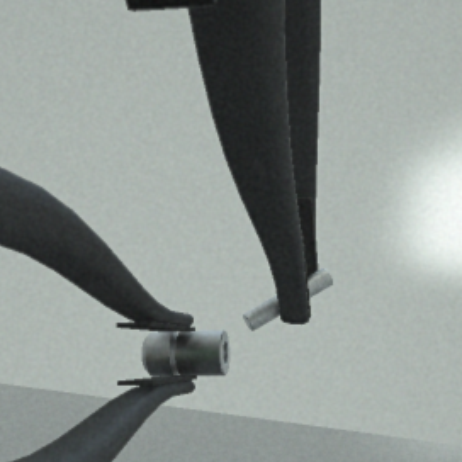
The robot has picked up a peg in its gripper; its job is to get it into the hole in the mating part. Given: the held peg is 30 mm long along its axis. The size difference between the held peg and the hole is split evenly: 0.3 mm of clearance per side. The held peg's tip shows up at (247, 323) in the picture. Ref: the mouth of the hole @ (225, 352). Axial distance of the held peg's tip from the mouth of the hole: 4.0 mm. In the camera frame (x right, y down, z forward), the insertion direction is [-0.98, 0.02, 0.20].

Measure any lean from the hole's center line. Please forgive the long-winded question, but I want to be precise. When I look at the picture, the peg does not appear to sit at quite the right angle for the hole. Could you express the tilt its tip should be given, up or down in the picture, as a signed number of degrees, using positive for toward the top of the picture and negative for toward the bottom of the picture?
+28°
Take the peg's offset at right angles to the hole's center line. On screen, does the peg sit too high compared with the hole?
Yes
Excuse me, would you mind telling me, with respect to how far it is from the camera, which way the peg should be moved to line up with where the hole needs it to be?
Nearer the camera
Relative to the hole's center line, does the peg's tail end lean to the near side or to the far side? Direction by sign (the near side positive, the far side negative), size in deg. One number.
-21
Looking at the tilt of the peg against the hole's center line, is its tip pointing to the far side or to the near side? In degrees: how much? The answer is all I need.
near side, 21 degrees
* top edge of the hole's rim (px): (225, 341)
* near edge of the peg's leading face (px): (248, 321)
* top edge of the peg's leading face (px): (242, 314)
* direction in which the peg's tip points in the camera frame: [-0.86, 0.50, -0.13]
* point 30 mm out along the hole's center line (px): (330, 350)
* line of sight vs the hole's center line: 79 degrees
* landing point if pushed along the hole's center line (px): (234, 323)
